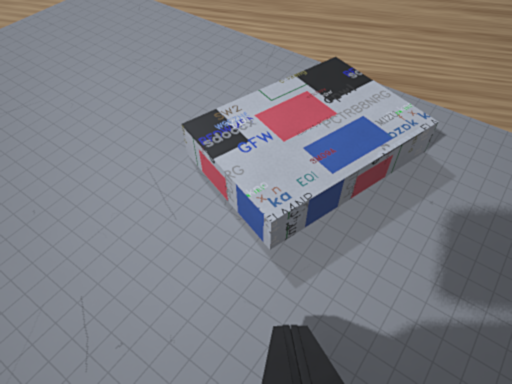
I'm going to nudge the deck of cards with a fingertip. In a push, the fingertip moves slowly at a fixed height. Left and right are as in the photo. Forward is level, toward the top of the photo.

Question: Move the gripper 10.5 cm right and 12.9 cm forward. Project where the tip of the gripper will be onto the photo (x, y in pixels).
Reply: [480, 82]

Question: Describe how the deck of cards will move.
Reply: It slides along with almost no turn.
